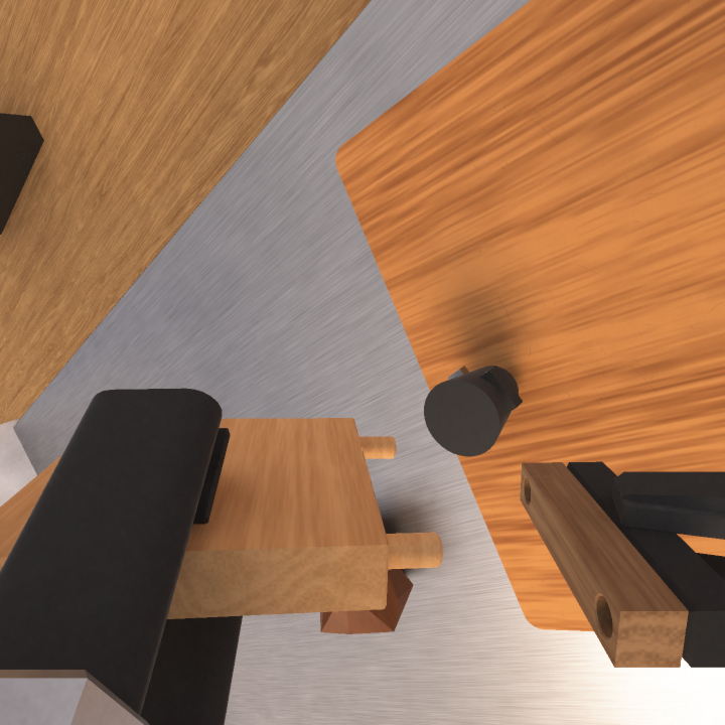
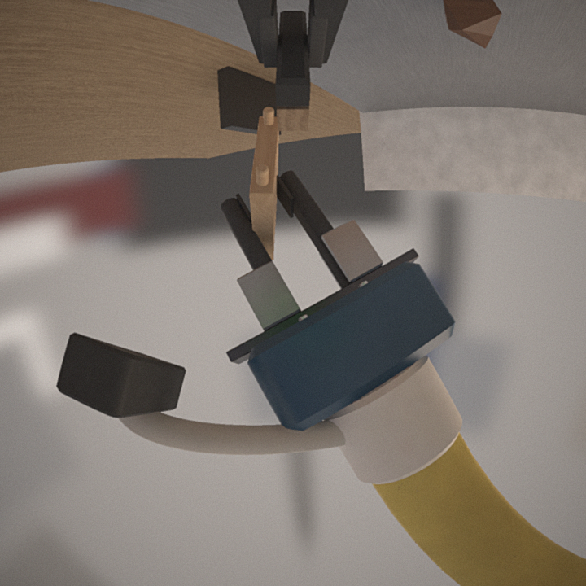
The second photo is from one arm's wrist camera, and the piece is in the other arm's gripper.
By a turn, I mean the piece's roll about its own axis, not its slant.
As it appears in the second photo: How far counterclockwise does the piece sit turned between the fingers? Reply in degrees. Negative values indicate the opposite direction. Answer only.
-30
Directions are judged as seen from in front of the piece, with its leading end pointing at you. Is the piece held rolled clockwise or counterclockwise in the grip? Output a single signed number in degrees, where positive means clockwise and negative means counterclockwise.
30
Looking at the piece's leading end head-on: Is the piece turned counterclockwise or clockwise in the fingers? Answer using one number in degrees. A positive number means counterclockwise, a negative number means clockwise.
-30
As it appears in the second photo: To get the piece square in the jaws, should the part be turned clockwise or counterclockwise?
counterclockwise
